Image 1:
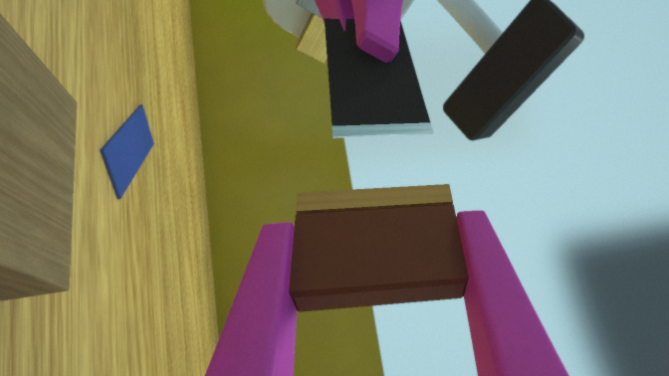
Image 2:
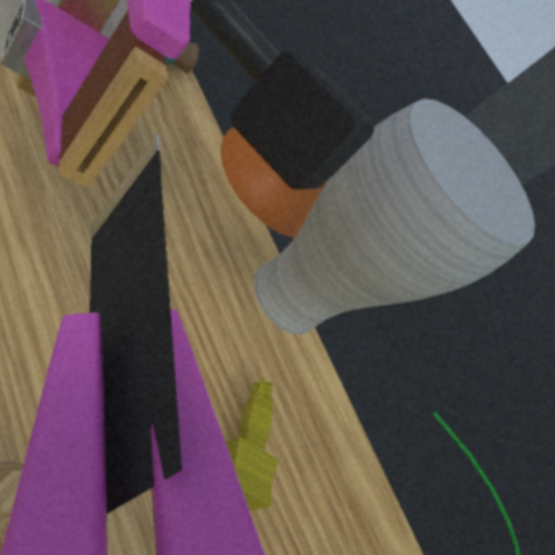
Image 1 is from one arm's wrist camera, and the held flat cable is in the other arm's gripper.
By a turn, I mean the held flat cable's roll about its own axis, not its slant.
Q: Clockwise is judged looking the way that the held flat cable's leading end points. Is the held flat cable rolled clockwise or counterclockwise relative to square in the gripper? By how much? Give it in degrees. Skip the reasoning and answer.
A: 30° clockwise

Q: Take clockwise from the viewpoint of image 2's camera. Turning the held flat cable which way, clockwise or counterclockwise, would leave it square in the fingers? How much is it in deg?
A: 30° counterclockwise

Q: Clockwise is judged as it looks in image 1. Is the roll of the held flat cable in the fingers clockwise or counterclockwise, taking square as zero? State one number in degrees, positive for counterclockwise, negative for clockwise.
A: 30

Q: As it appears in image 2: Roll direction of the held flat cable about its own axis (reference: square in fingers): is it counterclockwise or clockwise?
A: clockwise
